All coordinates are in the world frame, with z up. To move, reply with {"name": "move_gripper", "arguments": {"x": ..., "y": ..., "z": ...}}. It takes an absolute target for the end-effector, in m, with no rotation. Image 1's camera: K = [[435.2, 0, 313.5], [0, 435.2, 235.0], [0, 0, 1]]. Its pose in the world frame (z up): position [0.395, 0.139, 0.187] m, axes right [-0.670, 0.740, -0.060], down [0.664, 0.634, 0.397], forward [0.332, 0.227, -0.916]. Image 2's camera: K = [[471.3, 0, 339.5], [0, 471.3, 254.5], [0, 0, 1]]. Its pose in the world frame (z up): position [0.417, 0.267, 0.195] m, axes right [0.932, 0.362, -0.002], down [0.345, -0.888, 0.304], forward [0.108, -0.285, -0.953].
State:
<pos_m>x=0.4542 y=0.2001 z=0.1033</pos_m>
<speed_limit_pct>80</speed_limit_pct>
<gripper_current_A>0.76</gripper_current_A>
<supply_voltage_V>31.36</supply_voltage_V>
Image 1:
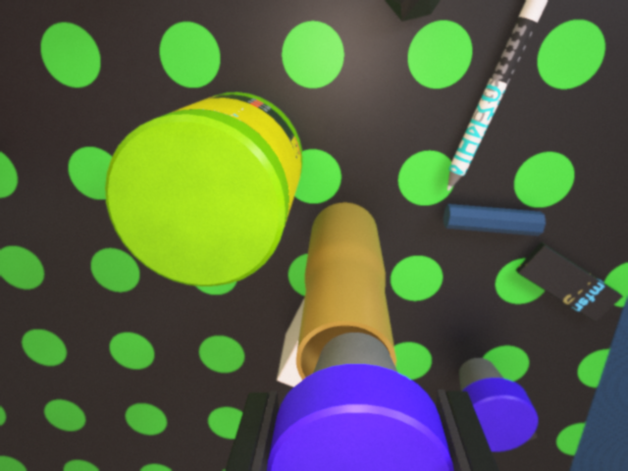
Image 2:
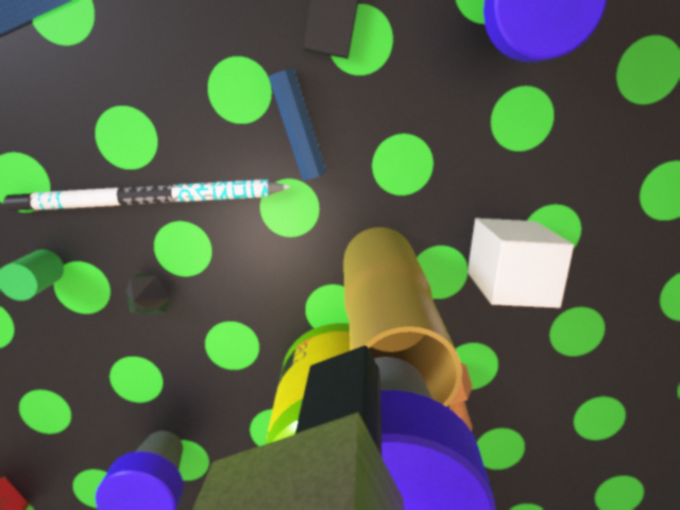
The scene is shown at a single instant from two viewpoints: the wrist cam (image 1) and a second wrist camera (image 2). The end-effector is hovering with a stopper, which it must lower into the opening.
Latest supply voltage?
31.36 V
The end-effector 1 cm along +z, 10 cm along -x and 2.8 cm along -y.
{"name": "move_gripper", "arguments": {"x": 0.3542, "y": 0.1721, "z": 0.1133}}
